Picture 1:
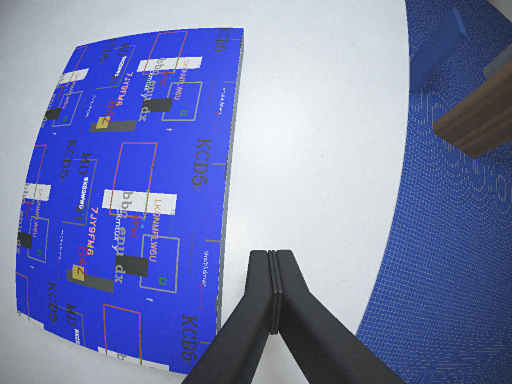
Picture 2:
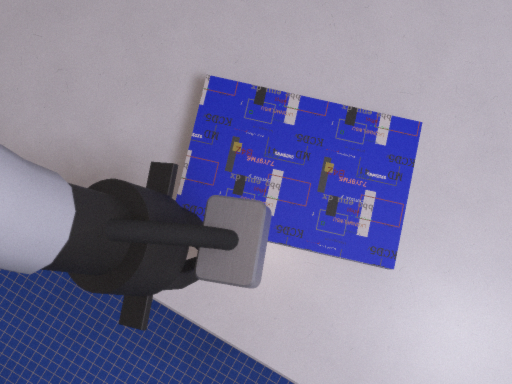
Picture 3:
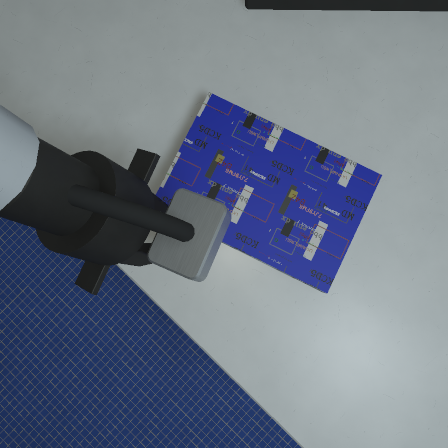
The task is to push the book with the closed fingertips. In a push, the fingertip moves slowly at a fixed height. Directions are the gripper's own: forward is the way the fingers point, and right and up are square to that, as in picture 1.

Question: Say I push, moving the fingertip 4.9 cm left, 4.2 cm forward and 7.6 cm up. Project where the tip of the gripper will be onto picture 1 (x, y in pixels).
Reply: [182, 106]

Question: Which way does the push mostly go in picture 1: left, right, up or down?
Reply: up

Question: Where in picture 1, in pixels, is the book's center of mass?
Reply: [112, 172]

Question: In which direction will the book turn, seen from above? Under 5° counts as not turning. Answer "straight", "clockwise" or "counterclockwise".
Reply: counterclockwise

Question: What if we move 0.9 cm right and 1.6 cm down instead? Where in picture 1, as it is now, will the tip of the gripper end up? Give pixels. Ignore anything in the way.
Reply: [287, 296]
